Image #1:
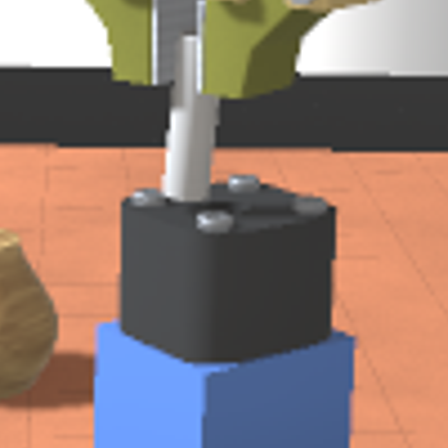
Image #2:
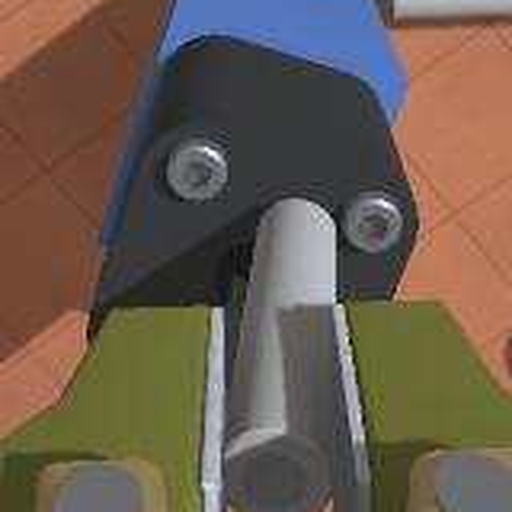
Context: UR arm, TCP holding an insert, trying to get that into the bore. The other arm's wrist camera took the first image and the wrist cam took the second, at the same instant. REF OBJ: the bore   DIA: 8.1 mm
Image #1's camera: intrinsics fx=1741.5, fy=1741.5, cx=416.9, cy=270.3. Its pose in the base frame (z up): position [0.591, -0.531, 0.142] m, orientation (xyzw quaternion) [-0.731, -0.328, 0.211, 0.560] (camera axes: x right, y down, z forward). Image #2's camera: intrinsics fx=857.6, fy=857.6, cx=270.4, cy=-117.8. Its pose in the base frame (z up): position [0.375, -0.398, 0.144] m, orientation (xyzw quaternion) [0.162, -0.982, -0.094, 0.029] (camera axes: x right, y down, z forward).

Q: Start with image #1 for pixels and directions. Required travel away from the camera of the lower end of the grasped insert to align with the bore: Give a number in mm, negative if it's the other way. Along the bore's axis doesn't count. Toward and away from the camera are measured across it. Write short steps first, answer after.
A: Image #1: tip at (185, 193), bore at (228, 206)
Image #2: tip at (297, 235), bore at (250, 277)
Let g be the gap along the axis, d the offset away from image #1's camera, and s the offset to the right in image #1
s ≈ -7.5 mm
In image #1 it looks 2.0 mm out along the axis: 0.97 g + 0.25 d = 2.0
In image #2 it looks 4.6 mm across the axis (right is positive): 0.55 d - 0.84 s = 4.6
Solving: g = 2.9 mm, d = -3.1 mm
So: 3.1
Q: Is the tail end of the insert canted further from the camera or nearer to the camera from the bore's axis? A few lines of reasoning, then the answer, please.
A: If it were straight, the insert would be seen about 76° from end-on
It's seen about 71° from end-on
Its tail end leans 76 - 71 = 5° nearer to the camera, so its tip points further from the camera
So: Nearer
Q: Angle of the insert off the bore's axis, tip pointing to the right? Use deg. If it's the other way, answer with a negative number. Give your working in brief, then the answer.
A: Tip at (185, 193)
10 mm back along its center line: (191, 139)
If it were straight, that would be at (186, 137)
The difference has a component of 4.6 px to the right
At about 5.83 px/mm, that's 4.6 / 5.83 = 0.8 mm
Its tail end leans asin(0.8 / 10) = 5° that way, so its tip points to the left
So: -5
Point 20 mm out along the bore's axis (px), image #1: (231, 95)
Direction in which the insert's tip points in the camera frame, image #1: [-0.15, 0.93, 0.35]
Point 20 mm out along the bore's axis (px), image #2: (251, 435)
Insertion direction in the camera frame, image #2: [-0.03, -0.19, 0.98]
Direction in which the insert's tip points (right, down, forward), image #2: [0.08, -0.17, 0.98]
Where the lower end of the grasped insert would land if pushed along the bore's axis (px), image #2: (295, 219)
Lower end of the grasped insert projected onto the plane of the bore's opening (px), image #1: (185, 209)
